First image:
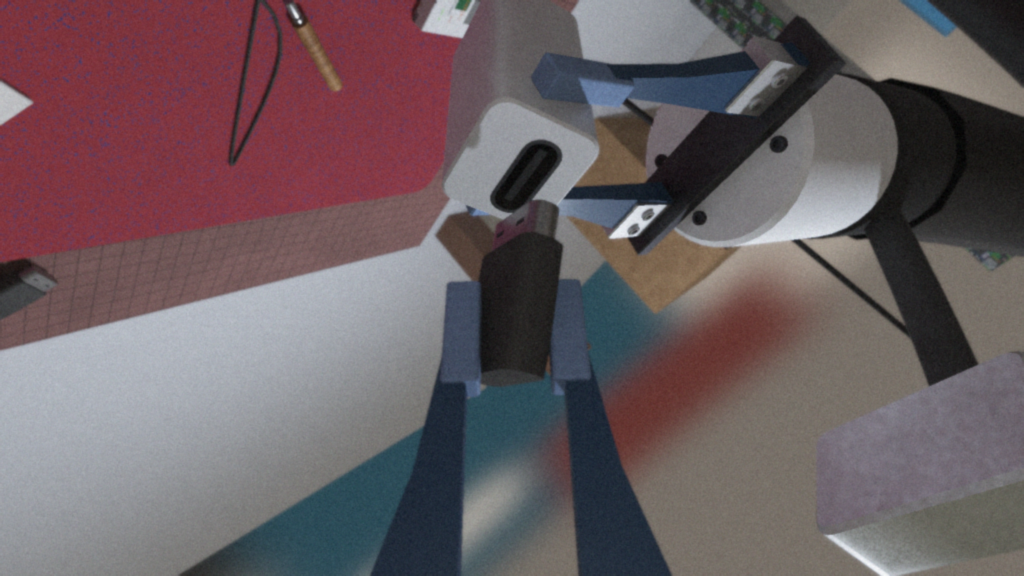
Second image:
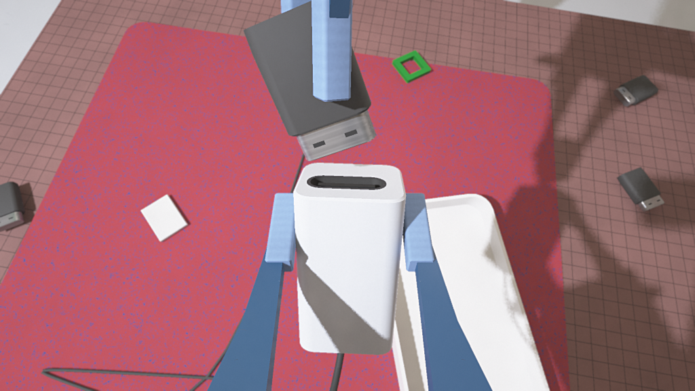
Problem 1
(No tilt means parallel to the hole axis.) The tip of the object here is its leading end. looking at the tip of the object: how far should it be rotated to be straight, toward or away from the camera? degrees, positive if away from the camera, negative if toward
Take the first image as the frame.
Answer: +19°
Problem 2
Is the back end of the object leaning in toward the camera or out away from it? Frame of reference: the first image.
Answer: away
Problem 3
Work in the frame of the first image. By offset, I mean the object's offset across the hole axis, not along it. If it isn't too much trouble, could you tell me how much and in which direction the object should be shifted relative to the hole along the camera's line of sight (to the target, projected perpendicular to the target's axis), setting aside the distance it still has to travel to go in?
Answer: 1.9 mm toward the camera
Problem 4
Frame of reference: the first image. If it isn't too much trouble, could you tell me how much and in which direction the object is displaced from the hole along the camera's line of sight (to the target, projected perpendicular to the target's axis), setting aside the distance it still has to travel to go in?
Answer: 1.9 mm away from the camera
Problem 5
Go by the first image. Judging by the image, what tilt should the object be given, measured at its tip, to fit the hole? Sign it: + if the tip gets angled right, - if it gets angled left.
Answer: -10°
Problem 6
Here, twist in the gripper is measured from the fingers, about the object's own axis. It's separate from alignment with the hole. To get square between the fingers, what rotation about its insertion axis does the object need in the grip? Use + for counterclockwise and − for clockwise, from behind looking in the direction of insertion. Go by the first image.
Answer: 29°
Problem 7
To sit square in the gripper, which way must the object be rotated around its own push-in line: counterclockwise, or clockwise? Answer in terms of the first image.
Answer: It must be rotated counterclockwise, by 29 degrees.
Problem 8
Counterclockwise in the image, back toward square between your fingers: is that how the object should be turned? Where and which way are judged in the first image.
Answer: Yes
